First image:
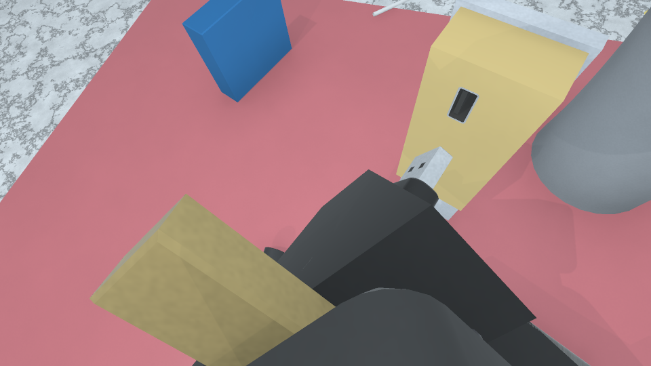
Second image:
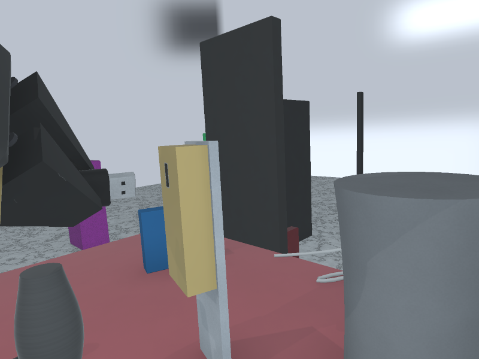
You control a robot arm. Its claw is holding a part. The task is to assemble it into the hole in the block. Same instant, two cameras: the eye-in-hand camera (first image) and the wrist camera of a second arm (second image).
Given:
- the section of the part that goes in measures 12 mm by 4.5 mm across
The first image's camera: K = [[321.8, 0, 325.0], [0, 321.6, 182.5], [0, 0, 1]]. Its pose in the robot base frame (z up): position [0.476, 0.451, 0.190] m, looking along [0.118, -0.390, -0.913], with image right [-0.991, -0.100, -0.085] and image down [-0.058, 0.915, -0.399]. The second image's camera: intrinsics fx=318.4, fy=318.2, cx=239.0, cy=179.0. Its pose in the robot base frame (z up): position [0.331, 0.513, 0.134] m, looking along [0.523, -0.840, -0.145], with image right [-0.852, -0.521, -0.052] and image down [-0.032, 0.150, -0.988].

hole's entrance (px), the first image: [461, 106]
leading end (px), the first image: [433, 156]
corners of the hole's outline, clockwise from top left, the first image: [460, 87], [477, 95], [463, 122], [448, 115]
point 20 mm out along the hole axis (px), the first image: [426, 160]
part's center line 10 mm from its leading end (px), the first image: [414, 185]
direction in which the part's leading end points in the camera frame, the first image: [0.58, -0.77, 0.28]
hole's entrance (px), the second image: [166, 175]
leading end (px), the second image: [134, 184]
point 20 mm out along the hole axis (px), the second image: [126, 179]
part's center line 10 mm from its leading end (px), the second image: [113, 186]
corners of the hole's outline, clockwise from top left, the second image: [164, 163], [167, 163], [169, 187], [166, 186]
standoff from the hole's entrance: 16.6 mm
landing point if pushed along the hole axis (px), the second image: [167, 180]
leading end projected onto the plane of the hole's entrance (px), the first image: [461, 112]

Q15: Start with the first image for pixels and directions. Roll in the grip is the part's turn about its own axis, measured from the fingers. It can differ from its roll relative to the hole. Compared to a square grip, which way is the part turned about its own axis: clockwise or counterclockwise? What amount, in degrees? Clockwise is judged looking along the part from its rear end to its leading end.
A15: 14 deg counterclockwise

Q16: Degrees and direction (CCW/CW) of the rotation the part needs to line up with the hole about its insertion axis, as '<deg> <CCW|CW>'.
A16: 25 CCW

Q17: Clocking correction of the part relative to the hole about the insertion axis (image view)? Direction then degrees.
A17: CCW 25 deg

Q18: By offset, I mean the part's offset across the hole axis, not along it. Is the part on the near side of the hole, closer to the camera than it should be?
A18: No

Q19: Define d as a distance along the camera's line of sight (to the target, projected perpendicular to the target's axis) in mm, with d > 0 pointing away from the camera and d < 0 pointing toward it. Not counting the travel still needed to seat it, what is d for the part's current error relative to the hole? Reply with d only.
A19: 2.4

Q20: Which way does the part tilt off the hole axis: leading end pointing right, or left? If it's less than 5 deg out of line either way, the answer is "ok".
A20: ok

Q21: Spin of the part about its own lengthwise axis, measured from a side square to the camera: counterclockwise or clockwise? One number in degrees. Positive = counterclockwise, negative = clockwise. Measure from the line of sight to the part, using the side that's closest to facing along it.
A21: -21
